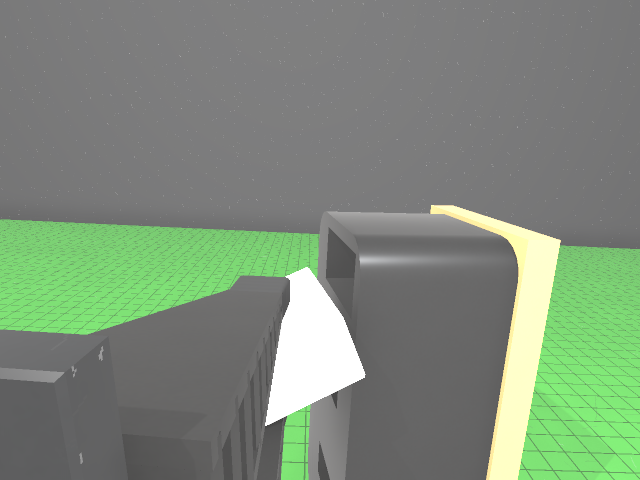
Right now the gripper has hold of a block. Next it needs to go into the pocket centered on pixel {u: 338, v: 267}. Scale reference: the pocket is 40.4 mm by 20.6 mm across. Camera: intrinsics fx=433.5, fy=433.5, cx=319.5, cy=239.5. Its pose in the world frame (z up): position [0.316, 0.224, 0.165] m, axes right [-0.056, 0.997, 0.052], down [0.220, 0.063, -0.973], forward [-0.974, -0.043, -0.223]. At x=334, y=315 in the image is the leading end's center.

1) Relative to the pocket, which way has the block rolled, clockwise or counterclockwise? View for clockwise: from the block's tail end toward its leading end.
clockwise

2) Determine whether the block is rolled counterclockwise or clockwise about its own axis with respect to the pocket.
clockwise

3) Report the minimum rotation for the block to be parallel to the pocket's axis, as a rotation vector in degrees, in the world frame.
[-23, -6, -3]

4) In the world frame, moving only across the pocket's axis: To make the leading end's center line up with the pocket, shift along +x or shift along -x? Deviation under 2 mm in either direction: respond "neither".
-x

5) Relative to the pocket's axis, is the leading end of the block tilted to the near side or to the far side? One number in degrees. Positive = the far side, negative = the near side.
-5.6

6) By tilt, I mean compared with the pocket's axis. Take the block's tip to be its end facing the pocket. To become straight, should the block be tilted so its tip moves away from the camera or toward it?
It should be tilted so its tip moves away from the camera.

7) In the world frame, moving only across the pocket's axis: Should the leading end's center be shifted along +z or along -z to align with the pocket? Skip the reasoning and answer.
+z

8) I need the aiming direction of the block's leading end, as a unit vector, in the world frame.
[-0.27, 0.87, 0.41]

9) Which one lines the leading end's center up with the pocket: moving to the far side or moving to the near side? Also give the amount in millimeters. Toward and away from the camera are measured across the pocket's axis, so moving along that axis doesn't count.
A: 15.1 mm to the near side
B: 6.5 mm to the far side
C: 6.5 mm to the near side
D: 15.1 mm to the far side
D

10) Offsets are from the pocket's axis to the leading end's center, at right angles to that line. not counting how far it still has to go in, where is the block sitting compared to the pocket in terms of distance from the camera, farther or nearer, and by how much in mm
nearer, 15.1 mm

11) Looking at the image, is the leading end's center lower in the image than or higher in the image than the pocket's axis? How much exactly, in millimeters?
lower, 15.2 mm

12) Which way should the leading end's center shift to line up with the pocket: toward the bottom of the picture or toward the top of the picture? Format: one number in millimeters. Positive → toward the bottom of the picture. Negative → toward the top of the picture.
-15.2

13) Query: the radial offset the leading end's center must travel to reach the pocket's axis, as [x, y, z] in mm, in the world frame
[-18.8, -4.6, 9.1]

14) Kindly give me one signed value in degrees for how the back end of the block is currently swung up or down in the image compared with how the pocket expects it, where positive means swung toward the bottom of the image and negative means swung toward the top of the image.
+23.5°

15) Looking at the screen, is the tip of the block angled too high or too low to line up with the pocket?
Too high

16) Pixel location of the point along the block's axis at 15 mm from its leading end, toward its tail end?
x=288, y=336

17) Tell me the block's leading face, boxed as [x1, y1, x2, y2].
[309, 268, 365, 374]

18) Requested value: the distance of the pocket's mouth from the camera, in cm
15.0 cm

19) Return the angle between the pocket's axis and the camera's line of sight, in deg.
76.7°

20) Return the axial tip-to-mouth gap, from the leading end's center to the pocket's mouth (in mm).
5.3 mm

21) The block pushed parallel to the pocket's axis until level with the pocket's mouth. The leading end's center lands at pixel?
x=350, y=314
